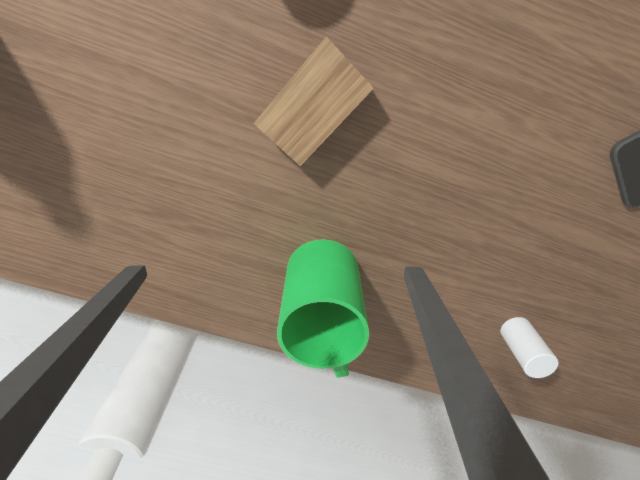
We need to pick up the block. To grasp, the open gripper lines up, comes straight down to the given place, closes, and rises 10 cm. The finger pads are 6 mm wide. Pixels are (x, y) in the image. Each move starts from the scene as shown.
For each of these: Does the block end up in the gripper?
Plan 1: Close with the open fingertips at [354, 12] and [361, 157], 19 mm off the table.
No
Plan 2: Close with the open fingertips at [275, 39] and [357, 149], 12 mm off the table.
Yes
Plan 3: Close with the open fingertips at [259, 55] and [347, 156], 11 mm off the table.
Yes
